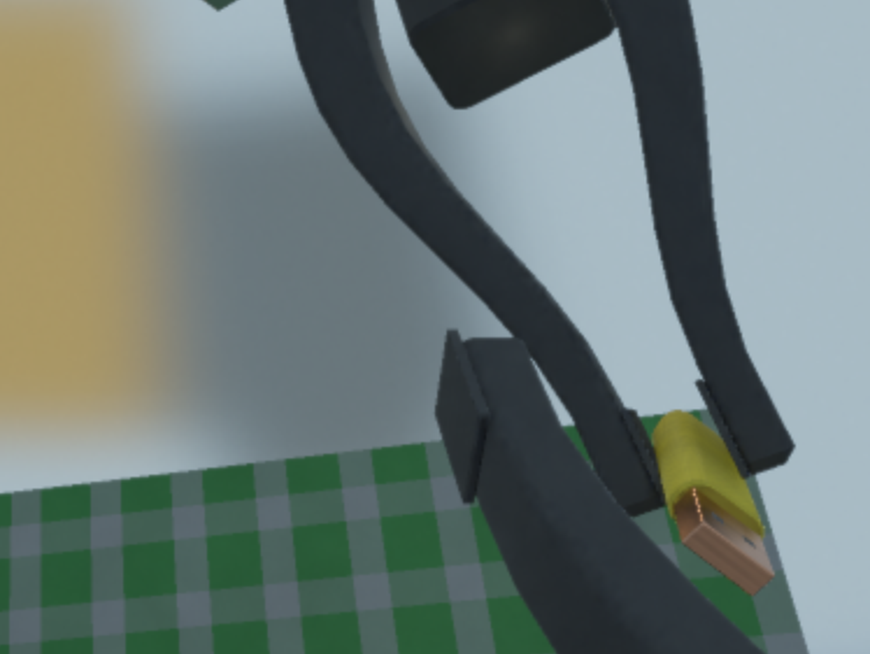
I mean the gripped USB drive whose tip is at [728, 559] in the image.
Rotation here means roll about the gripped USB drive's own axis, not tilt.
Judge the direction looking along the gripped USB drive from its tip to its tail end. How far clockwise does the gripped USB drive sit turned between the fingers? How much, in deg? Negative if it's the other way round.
-26
